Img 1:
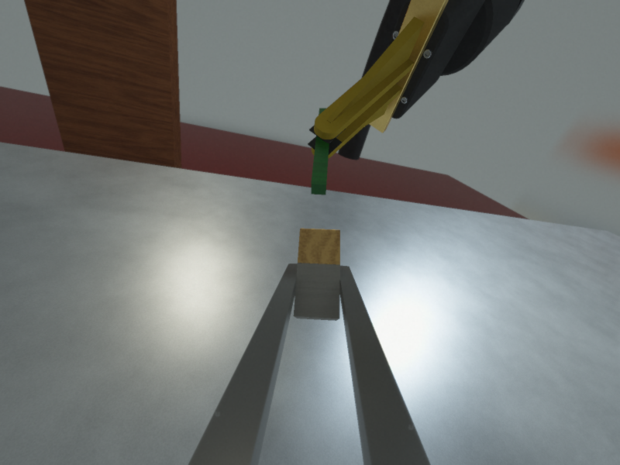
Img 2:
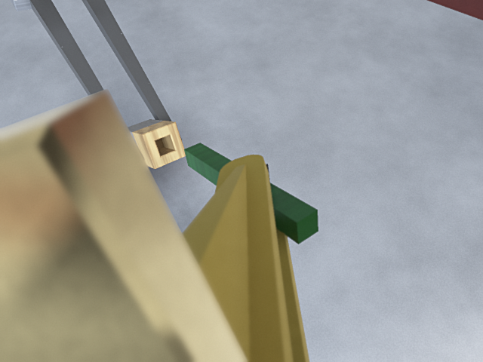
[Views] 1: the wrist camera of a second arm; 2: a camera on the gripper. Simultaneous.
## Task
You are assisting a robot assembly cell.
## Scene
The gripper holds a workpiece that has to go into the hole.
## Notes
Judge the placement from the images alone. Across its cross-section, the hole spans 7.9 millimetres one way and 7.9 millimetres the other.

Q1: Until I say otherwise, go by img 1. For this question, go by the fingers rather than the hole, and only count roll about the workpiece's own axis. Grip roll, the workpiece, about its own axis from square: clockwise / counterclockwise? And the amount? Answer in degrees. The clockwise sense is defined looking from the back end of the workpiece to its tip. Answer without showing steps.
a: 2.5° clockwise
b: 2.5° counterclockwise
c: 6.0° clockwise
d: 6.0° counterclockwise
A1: c
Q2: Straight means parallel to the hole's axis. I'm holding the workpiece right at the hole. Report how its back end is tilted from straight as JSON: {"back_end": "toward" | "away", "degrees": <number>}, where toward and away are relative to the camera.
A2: {"back_end": "away", "degrees": 10.8}
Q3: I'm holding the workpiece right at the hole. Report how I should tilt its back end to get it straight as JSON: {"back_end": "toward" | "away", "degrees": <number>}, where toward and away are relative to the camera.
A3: {"back_end": "toward", "degrees": 10.8}
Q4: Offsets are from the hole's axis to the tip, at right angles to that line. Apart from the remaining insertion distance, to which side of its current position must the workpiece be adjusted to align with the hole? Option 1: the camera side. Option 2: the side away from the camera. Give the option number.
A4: 1
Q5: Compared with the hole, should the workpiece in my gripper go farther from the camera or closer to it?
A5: It should go closer to the camera.
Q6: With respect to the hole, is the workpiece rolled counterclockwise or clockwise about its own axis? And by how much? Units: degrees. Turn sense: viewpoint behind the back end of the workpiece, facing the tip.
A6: Counterclockwise, 0.3°
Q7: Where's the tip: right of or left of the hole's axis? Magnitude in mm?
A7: Left, 1.6 mm
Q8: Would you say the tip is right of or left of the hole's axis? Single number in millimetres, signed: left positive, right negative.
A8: 1.6
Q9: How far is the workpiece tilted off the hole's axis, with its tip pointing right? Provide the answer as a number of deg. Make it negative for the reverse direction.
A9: -1.6
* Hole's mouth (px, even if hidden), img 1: [319, 235]
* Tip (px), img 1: [318, 189]
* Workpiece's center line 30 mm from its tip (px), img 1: [321, 150]
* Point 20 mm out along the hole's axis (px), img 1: [321, 197]
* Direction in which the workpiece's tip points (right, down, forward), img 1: [-0.08, 0.84, -0.54]
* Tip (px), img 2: [194, 154]
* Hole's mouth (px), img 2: [165, 145]
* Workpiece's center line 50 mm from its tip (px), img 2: [271, 203]
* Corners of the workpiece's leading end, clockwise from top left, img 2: [183, 149], [200, 142], [203, 158], [188, 165]
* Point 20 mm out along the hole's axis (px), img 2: [183, 150]
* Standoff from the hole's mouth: 25.7 mm
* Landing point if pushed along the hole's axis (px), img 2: [169, 147]
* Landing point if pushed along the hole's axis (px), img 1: [316, 237]
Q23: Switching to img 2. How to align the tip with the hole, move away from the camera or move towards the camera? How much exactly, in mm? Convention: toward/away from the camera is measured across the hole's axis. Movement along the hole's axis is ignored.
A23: Towards, 2.3 mm
